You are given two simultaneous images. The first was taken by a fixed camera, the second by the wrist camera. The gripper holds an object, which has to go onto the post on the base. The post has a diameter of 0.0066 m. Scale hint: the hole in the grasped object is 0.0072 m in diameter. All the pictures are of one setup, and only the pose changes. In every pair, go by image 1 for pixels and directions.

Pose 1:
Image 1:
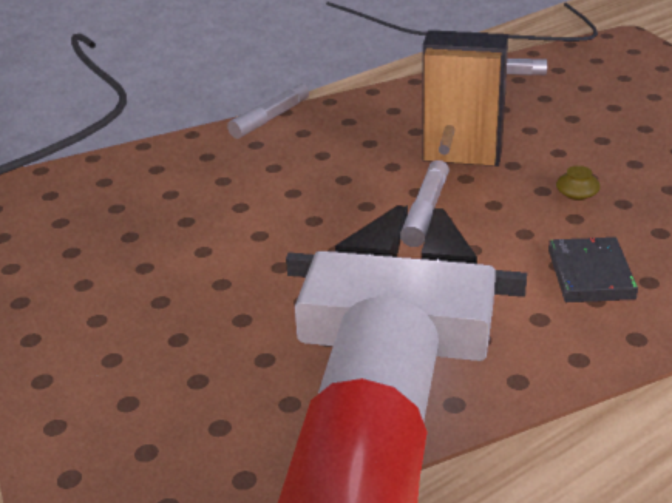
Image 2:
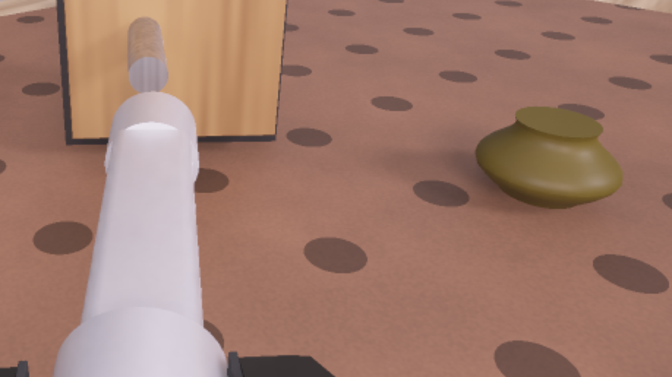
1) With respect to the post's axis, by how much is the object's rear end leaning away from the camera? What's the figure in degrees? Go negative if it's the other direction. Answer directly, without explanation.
1
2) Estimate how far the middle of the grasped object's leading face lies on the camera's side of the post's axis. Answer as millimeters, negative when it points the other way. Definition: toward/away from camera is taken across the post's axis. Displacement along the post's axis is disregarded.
0.2
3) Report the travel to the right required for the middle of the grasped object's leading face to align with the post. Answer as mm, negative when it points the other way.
0.0
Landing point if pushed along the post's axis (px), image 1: (444, 149)
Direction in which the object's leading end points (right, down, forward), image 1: [0.26, -0.56, 0.78]
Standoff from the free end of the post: 22.0 mm

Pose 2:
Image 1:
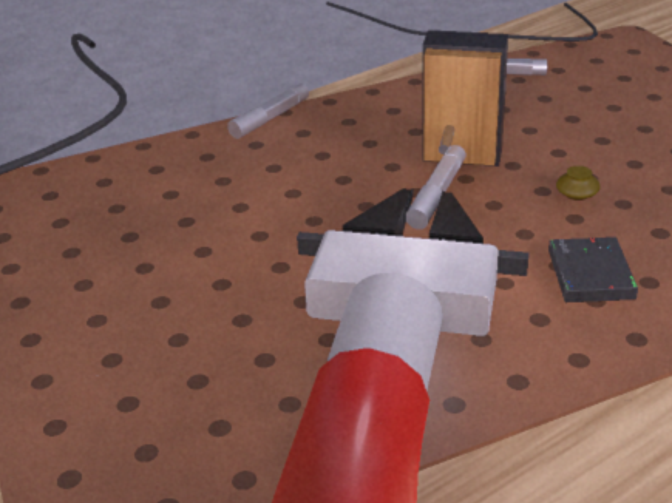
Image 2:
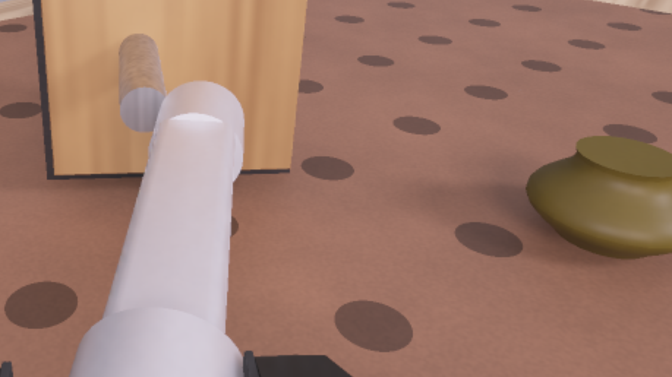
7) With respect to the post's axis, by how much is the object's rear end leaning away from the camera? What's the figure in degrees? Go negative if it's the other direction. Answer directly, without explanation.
4
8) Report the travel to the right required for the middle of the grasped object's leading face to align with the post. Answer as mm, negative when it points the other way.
-7.6
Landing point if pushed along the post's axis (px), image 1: (456, 152)
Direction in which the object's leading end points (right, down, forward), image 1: [0.38, -0.57, 0.72]
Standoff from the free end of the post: 1.2 mm
